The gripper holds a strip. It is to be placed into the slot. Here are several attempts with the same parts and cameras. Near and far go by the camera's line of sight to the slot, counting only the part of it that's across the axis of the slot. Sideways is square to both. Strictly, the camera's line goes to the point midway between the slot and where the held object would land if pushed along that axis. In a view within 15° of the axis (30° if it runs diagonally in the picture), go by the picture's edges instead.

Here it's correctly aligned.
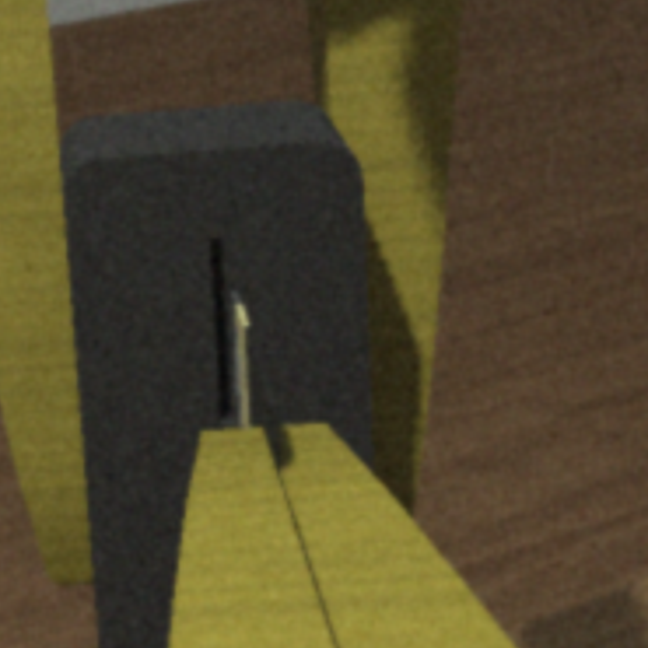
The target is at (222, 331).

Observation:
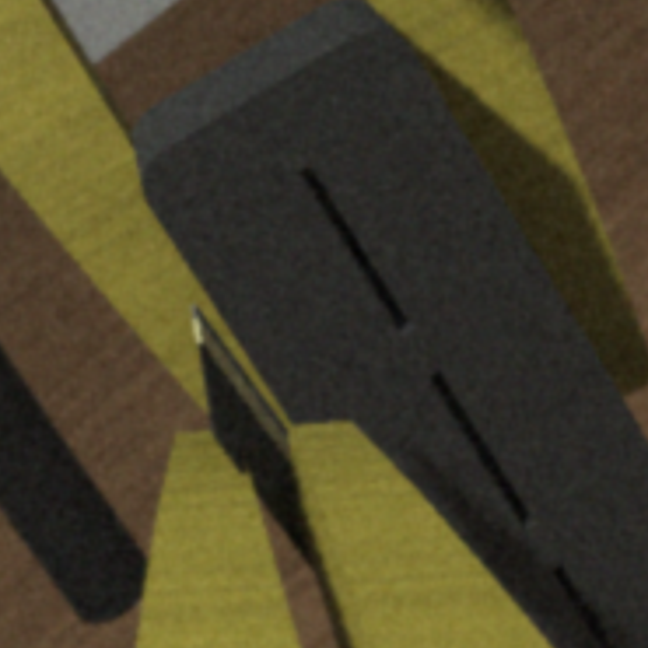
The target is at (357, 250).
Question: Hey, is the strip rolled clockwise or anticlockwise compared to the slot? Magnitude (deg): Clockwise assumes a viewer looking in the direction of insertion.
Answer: Anticlockwise, 3°
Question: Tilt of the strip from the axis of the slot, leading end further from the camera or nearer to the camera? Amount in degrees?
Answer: 0°
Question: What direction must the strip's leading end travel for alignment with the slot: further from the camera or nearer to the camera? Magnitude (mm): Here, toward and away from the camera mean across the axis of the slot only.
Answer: Nearer, 4.0 mm
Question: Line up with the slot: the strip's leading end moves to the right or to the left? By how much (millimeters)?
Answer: Right, 18.2 mm
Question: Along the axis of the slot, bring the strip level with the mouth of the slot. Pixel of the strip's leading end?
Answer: (234, 327)

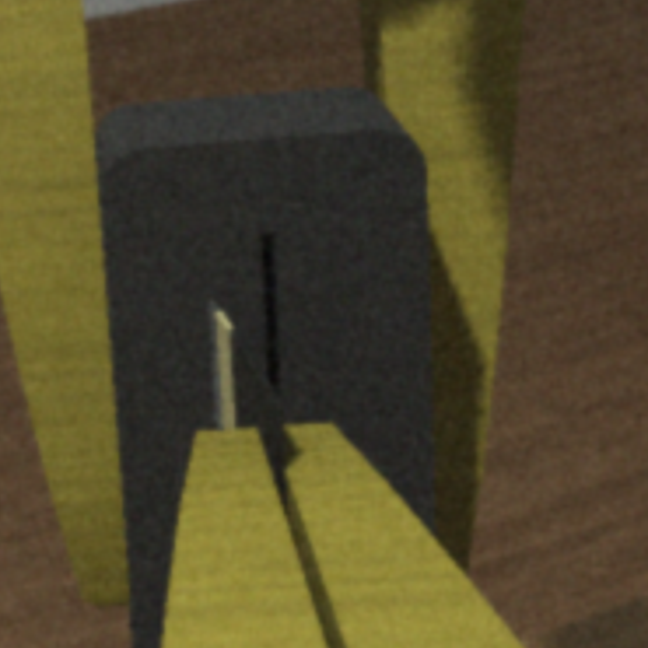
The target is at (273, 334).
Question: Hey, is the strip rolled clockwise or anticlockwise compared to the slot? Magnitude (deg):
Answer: 0°
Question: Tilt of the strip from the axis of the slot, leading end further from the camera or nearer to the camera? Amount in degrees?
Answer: Further, 2°
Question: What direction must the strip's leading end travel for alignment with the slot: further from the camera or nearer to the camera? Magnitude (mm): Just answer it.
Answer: Nearer, 4.4 mm
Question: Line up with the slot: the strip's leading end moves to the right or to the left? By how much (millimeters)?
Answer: Right, 8.7 mm
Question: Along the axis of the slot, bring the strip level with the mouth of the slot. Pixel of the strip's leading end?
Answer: (214, 387)

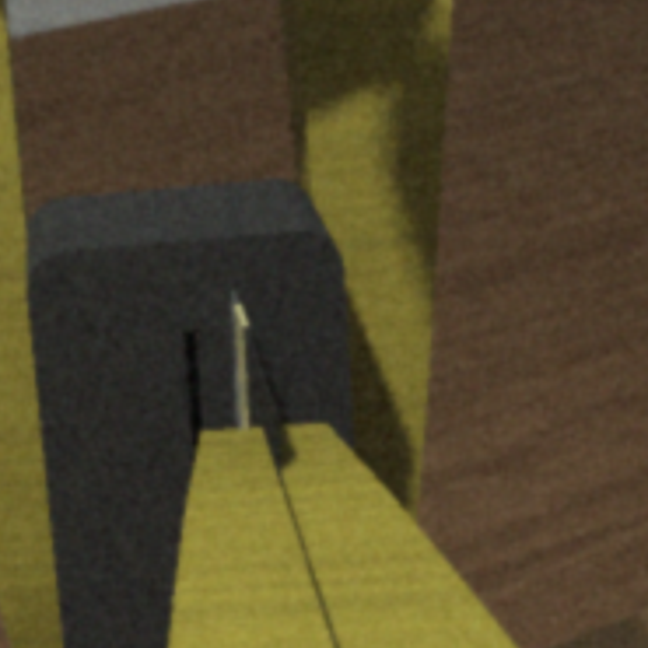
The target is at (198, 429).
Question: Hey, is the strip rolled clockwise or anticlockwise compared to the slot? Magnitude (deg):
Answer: Clockwise, 1°
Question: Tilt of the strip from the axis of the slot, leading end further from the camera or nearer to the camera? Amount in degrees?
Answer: 0°
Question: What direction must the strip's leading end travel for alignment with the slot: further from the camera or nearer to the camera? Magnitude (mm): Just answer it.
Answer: Further, 5.8 mm
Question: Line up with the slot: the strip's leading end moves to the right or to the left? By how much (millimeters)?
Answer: Left, 5.9 mm
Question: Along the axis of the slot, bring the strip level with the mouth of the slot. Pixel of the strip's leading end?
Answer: (234, 375)

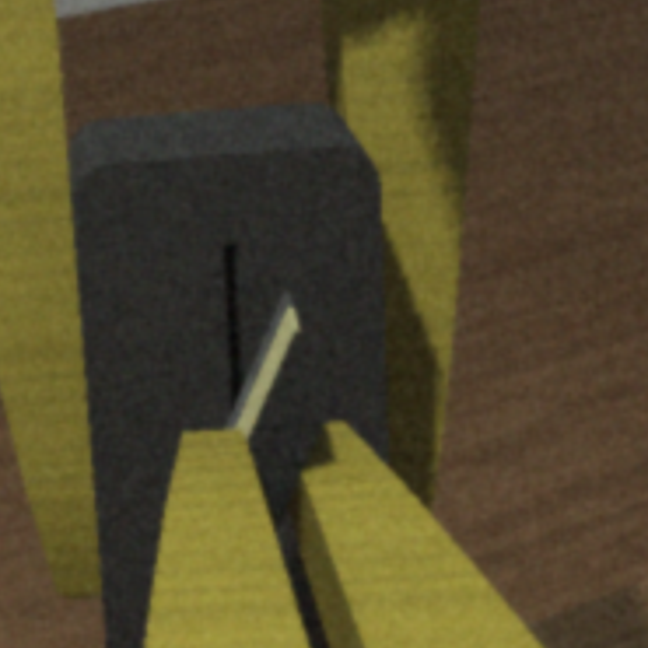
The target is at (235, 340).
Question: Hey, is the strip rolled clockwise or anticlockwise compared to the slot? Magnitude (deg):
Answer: Clockwise, 24°
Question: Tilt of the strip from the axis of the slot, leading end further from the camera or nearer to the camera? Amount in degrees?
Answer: Nearer, 1°
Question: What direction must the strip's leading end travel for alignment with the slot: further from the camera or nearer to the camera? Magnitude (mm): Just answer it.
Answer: Nearer, 0.2 mm
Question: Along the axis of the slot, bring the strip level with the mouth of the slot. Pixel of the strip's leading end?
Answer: (235, 341)

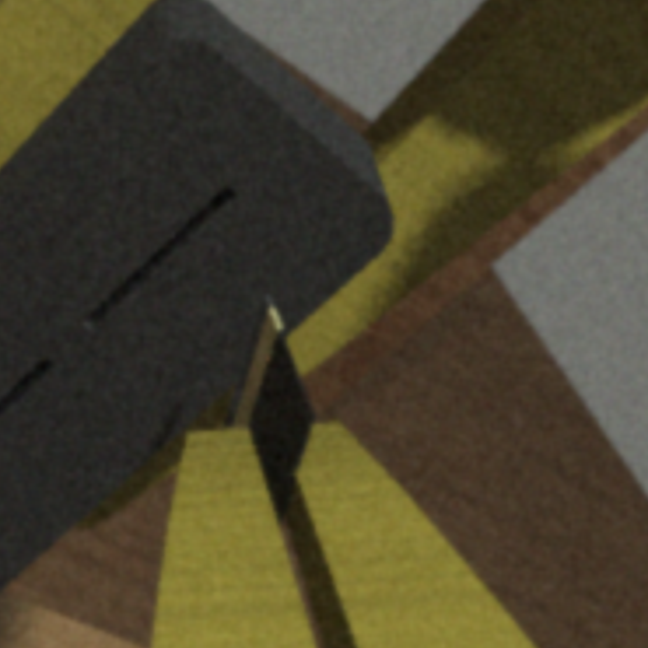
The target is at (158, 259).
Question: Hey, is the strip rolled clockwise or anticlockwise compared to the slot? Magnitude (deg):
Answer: Anticlockwise, 28°
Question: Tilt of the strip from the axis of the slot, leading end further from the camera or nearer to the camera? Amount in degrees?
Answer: Further, 5°
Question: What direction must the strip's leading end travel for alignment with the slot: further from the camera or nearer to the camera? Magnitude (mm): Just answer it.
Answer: Nearer, 12.3 mm
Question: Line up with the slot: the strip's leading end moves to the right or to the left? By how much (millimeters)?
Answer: Left, 8.8 mm
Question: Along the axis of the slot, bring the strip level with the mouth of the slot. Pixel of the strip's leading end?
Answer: (233, 345)

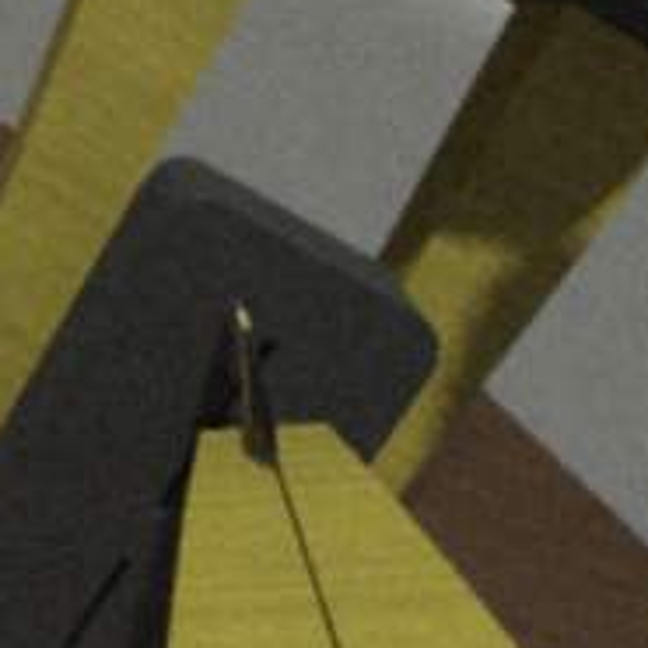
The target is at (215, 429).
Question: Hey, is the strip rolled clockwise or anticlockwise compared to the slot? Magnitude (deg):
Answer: Anticlockwise, 35°
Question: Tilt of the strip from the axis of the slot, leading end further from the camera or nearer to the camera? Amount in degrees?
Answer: Further, 2°
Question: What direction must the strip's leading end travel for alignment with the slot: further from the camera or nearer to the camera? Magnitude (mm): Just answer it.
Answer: Further, 3.5 mm
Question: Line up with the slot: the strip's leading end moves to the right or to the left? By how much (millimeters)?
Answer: Left, 4.5 mm
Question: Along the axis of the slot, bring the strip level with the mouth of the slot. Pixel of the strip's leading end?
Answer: (240, 392)

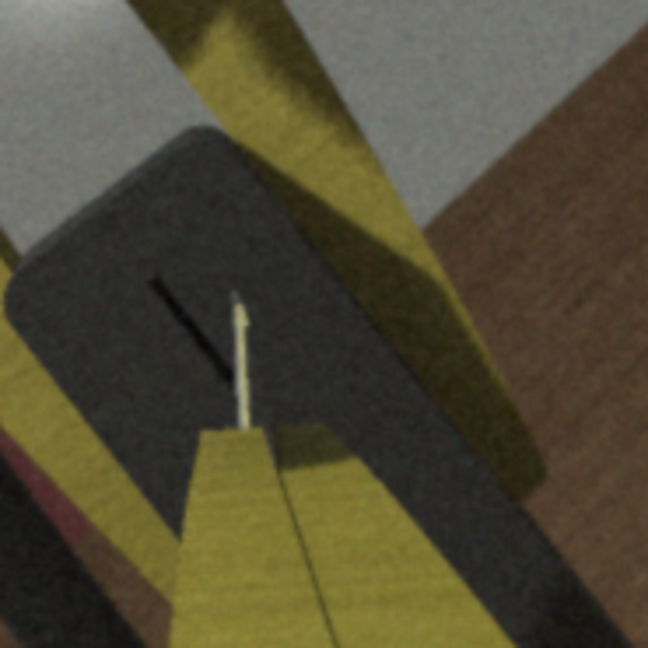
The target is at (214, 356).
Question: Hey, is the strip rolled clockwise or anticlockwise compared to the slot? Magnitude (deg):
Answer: Clockwise, 34°
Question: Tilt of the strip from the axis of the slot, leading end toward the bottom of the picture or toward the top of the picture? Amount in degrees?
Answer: Up, 11°
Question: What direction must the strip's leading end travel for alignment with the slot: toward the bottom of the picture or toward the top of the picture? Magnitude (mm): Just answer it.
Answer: Down, 1.4 mm
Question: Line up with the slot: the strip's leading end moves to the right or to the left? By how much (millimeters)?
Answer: Left, 2.7 mm
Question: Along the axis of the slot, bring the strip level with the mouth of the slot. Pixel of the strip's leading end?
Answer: (235, 346)
